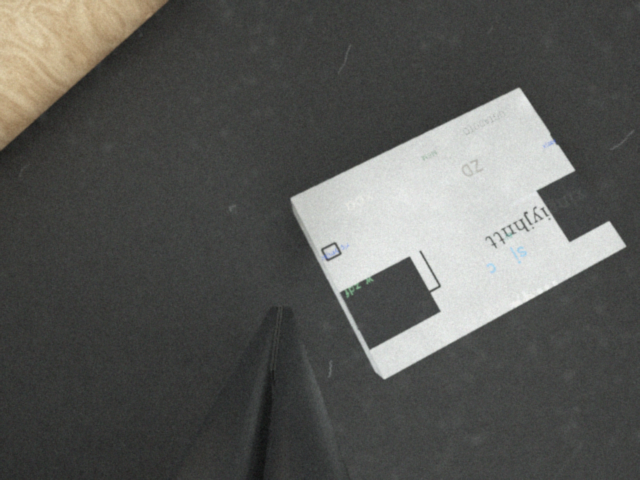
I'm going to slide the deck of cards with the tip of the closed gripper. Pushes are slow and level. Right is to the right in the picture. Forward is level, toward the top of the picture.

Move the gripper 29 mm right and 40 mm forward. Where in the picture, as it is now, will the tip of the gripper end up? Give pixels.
[374, 191]

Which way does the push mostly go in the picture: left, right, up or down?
up

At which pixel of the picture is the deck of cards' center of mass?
[448, 228]

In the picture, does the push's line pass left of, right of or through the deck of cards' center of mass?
Left of it

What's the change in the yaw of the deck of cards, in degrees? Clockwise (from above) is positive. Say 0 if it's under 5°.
23

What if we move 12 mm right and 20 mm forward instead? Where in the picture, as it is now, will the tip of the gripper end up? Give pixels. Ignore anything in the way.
[319, 253]

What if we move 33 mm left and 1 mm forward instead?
[173, 316]

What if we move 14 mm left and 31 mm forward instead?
[240, 219]
